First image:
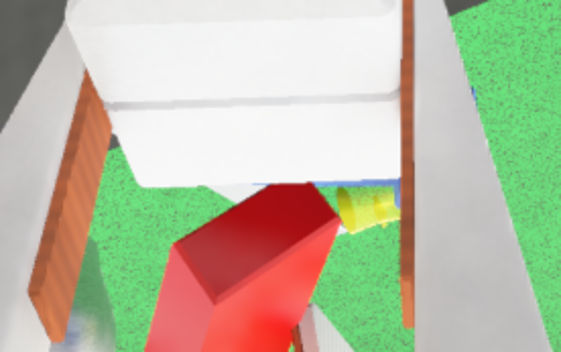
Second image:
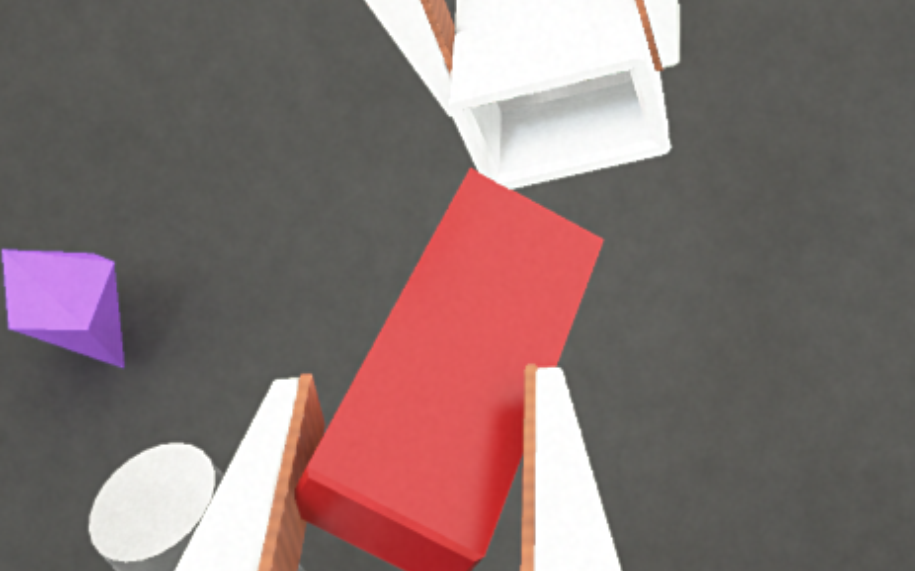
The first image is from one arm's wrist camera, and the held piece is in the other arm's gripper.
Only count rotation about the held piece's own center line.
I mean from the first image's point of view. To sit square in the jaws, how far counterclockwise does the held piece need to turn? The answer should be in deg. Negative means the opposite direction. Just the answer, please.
-27
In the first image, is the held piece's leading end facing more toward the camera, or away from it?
Toward
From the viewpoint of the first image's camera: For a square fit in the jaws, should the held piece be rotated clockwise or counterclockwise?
Clockwise
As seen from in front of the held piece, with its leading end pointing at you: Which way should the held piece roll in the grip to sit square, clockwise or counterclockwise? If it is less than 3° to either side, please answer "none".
Clockwise
